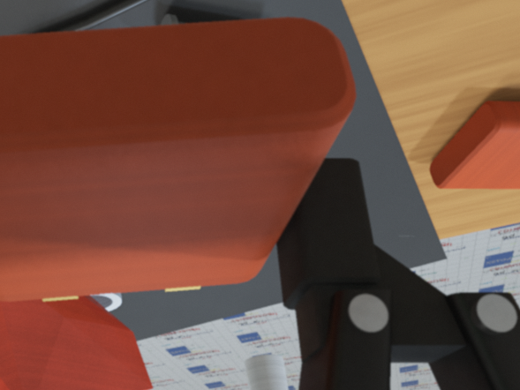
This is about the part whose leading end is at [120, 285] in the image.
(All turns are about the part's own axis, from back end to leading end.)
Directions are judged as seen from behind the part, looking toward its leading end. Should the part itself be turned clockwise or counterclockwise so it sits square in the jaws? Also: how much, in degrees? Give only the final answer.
5 deg clockwise
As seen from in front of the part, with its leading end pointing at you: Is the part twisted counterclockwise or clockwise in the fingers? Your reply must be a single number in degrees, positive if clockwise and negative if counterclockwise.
5
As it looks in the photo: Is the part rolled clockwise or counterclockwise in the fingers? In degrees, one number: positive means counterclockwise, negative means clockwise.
5
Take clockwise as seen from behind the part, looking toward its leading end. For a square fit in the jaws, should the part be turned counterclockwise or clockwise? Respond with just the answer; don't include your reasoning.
clockwise
